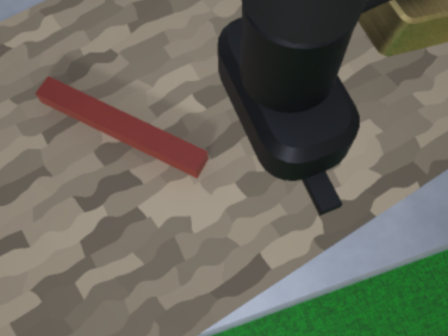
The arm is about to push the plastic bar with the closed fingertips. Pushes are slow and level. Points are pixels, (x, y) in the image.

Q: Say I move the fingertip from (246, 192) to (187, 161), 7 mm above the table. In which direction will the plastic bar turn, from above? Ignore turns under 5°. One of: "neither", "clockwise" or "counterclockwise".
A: neither

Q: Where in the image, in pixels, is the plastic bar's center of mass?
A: (120, 125)

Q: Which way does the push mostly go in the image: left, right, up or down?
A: left
